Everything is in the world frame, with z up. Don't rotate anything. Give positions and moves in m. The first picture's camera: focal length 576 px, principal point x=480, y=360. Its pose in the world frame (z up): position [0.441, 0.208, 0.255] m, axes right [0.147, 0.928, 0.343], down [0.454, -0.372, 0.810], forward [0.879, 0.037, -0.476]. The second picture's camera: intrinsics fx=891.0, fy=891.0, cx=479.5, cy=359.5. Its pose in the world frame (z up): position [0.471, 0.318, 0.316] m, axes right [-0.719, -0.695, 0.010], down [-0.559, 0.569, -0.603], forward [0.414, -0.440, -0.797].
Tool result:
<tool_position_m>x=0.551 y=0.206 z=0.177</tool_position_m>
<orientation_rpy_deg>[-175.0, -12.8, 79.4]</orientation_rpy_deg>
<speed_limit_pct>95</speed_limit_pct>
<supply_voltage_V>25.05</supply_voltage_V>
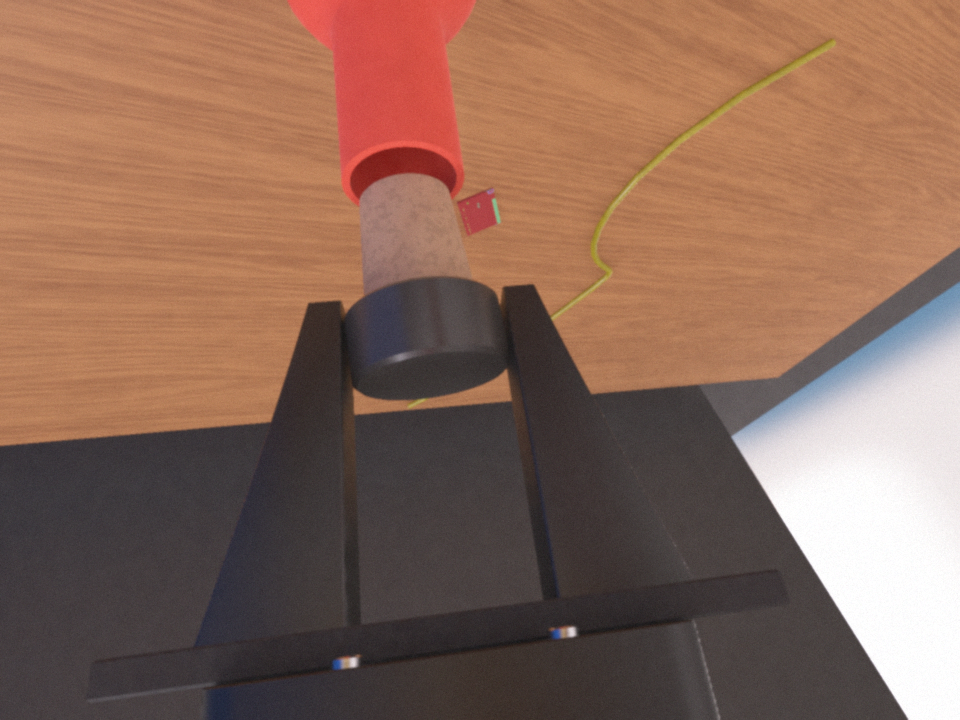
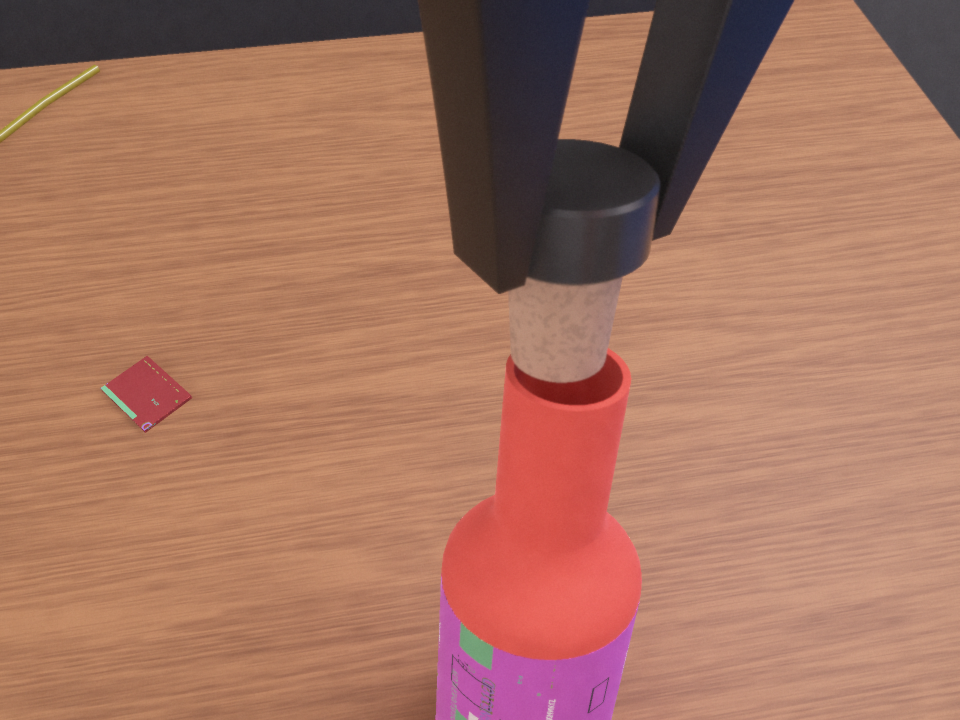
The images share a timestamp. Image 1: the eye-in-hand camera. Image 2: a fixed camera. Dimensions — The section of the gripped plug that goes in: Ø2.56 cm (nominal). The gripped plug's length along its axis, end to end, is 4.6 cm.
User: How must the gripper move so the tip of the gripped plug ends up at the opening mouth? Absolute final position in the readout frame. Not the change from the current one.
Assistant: x=0.546 y=0.207 z=0.175
